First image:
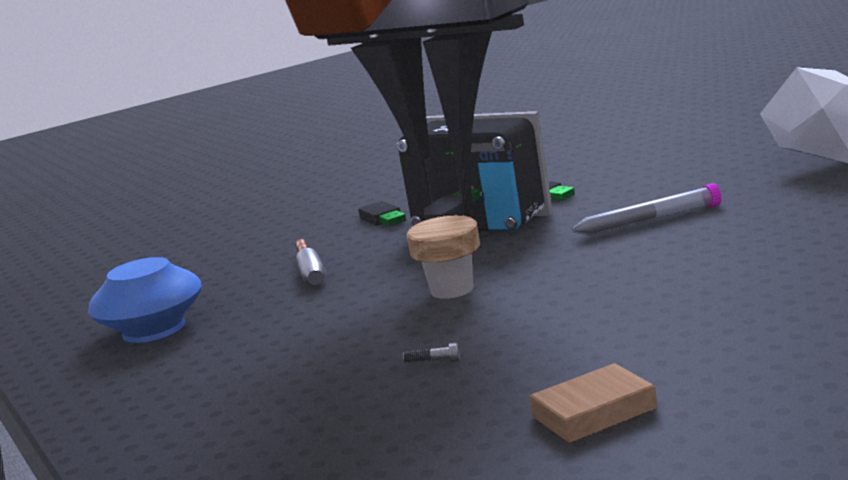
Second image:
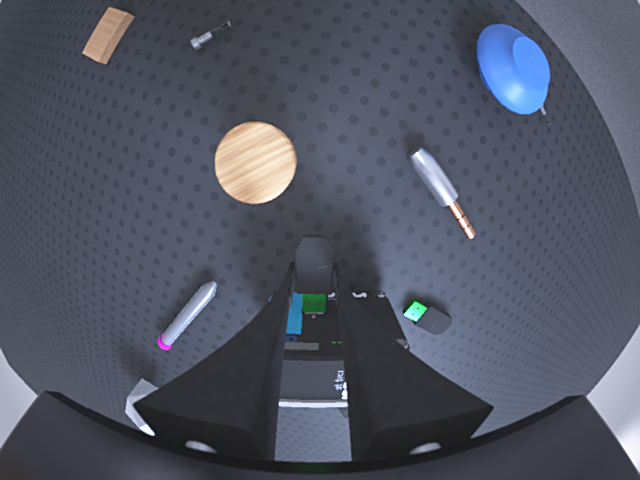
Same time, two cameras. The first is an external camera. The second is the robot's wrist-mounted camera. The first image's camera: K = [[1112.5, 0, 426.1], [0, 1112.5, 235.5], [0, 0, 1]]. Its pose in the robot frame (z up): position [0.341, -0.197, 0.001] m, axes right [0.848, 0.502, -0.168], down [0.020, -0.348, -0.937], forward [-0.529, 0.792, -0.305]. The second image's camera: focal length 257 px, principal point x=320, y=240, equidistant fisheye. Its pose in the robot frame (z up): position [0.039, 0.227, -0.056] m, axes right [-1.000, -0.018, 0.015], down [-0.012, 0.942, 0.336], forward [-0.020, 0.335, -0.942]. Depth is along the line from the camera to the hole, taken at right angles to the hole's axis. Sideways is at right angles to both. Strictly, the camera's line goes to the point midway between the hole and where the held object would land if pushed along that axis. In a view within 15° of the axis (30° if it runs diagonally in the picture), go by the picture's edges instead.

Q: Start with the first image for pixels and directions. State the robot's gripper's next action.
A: Shift the held item 2.3 mm down in the image and 1.3 mm away from the camera. Then push it straight in.
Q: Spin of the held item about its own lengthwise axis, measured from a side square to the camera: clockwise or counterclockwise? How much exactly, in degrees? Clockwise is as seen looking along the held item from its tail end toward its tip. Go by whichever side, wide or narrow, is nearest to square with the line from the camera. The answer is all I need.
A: clockwise, 29.1°
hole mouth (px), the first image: x=473, y=196
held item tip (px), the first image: x=470, y=193
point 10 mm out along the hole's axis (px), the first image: x=465, y=202
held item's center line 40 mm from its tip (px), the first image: x=434, y=217
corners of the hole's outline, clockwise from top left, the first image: x=463, y=192, x=482, y=192, x=484, y=200, x=464, y=200
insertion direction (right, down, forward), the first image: [0.50, -0.35, 0.79]
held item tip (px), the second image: x=313, y=310
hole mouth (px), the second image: x=313, y=311
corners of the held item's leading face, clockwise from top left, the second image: x=302, y=307, x=325, y=307, x=325, y=312, x=302, y=312
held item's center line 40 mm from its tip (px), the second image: x=314, y=237
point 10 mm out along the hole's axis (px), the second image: x=313, y=295
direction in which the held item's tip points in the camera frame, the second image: [-0.02, 0.94, 0.34]
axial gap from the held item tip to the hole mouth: 2.4 mm
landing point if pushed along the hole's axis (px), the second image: x=313, y=314
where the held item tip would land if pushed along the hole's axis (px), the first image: x=472, y=191
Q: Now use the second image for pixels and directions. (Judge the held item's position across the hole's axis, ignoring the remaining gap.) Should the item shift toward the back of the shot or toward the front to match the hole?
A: Toward the back
